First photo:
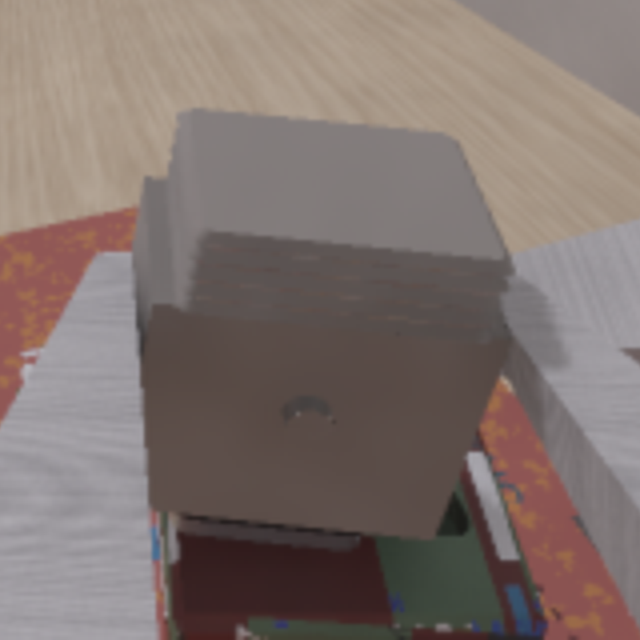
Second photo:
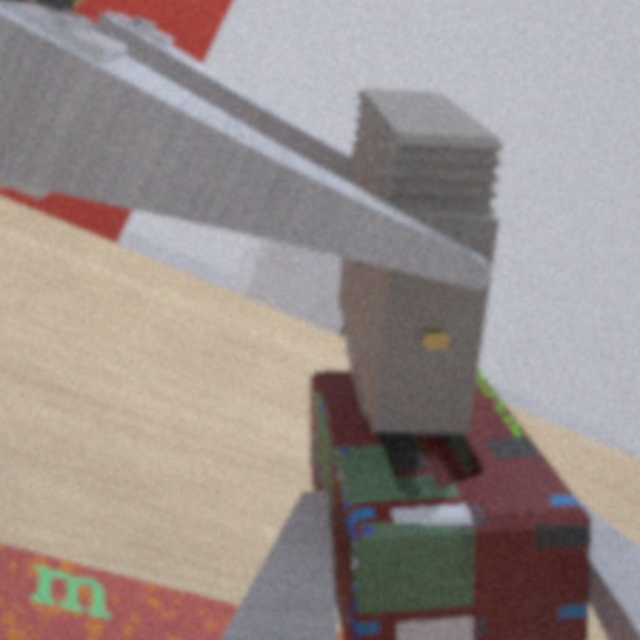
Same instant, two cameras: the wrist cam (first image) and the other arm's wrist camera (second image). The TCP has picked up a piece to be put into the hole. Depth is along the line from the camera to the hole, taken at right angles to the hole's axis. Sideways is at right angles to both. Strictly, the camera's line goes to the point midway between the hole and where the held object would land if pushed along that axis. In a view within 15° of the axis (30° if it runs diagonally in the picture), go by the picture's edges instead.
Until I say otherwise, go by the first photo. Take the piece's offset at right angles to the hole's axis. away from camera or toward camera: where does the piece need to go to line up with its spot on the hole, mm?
away from camera, 9.4 mm
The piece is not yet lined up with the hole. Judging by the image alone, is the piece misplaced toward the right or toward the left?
Toward the left
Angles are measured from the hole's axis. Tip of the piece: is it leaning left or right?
Left.
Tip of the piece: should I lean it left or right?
Right.
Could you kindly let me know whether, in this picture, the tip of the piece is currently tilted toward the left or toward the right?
The tip is tilted toward the left.
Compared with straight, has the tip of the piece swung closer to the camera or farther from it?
closer
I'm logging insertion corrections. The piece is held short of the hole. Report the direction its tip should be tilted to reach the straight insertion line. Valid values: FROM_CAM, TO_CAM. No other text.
FROM_CAM
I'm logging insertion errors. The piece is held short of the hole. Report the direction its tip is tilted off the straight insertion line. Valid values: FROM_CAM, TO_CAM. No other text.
TO_CAM
